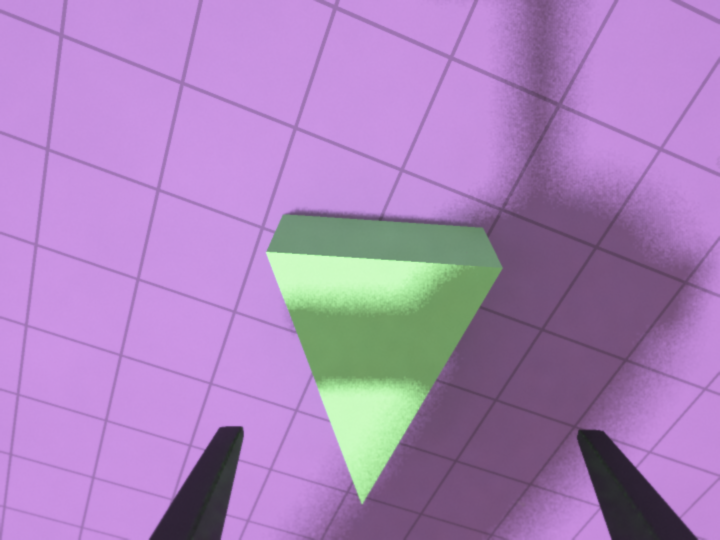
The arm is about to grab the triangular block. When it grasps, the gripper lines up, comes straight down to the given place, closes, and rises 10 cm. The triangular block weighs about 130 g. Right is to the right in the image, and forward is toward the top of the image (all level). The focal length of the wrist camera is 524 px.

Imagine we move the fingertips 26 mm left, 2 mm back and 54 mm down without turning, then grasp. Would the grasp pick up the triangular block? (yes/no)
yes

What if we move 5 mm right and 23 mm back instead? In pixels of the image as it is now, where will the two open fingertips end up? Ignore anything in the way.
(267, 486) and (580, 490)

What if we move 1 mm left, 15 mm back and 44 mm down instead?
(271, 376) and (526, 378)

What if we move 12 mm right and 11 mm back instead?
(286, 458) and (611, 461)

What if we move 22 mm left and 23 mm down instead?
(192, 380) and (485, 382)
